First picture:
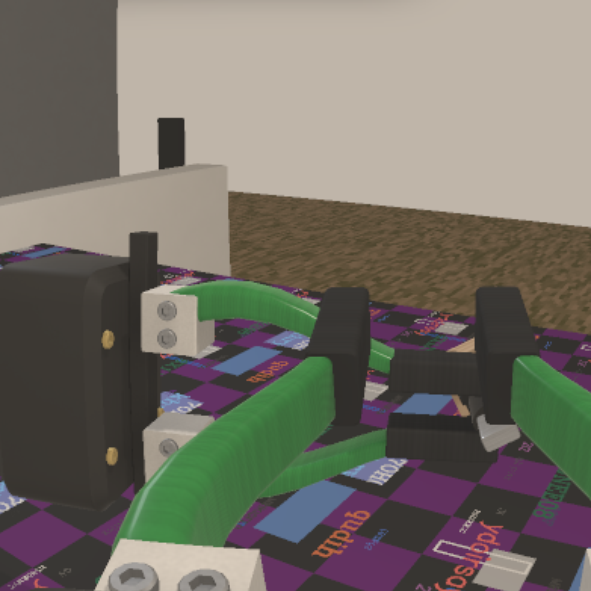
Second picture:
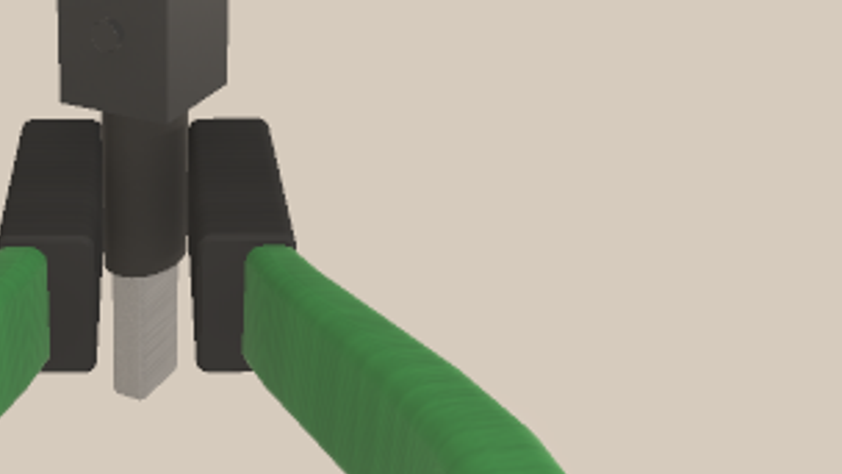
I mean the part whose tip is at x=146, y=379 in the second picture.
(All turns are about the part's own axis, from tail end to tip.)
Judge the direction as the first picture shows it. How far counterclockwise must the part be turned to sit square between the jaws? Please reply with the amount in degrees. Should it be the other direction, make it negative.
-30
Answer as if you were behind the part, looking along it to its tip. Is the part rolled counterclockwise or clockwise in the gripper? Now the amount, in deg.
Clockwise, 30°
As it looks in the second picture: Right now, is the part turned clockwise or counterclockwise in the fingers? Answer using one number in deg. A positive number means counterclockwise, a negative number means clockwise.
-30
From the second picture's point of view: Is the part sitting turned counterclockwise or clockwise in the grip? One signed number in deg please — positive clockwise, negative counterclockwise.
+30
